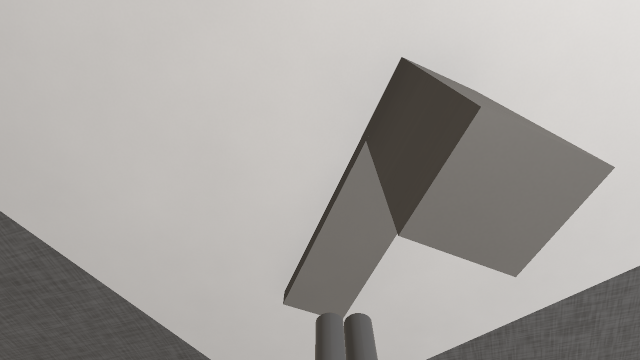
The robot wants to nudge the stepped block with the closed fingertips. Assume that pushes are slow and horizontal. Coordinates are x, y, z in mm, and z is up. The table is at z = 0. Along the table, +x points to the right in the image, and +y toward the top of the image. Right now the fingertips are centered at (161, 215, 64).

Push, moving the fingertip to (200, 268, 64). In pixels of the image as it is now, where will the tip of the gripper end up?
(497, 186)

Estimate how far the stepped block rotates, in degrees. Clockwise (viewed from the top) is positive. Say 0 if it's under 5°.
0
